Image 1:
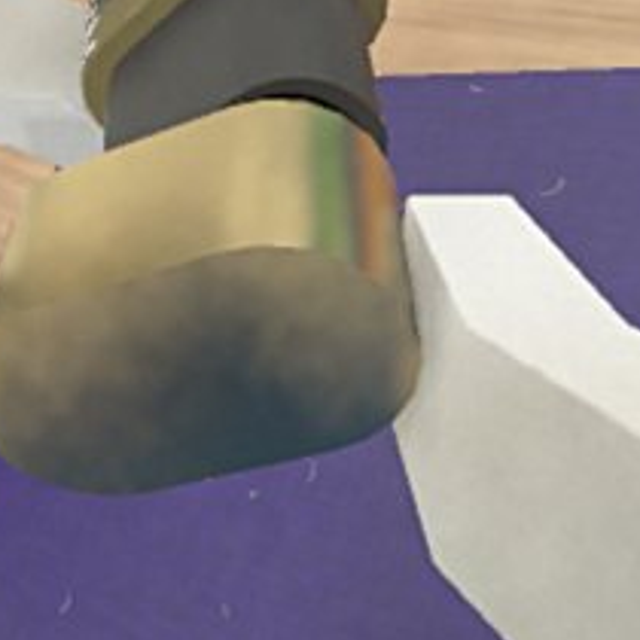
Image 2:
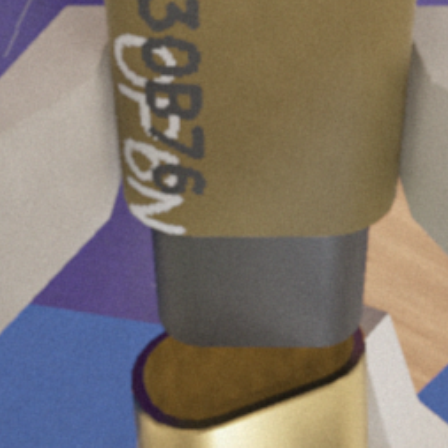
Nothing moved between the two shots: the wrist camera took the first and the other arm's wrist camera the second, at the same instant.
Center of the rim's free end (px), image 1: (236, 193)
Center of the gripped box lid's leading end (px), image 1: (197, 230)
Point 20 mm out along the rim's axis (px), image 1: (244, 359)
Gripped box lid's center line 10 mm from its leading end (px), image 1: (188, 303)
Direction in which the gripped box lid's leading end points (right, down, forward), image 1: [0.11, -0.61, 0.79]
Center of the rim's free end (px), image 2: (260, 299)
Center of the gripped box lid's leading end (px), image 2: (251, 351)
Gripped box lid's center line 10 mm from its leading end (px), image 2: (254, 405)
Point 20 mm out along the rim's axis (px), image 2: (260, 388)
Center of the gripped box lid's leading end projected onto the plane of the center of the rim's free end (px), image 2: (250, 319)
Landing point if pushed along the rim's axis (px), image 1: (196, 181)

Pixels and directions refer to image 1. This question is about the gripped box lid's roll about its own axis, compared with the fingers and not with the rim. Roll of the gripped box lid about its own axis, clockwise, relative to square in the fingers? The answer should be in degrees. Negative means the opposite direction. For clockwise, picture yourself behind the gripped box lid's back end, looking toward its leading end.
-25

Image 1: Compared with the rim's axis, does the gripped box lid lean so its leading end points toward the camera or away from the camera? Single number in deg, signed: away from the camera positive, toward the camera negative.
+9

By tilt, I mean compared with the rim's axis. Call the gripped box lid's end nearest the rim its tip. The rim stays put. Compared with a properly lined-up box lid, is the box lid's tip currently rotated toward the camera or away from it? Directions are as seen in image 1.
The tip is rotated 9° away from the camera.

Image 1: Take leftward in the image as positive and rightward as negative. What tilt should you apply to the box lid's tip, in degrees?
5°

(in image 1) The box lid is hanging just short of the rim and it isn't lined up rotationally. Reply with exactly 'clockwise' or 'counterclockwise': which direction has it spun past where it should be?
clockwise

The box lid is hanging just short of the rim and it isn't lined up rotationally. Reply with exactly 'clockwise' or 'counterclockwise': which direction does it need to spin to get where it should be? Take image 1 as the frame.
counterclockwise

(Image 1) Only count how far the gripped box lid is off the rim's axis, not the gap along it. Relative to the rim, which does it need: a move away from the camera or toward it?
away

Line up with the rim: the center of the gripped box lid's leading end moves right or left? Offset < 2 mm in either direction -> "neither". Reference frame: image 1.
Right

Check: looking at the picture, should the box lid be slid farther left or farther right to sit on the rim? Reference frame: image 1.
Farther right

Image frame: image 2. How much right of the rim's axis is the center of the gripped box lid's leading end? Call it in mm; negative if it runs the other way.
-1

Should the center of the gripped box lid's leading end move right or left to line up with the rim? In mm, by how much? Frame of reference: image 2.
1 mm right
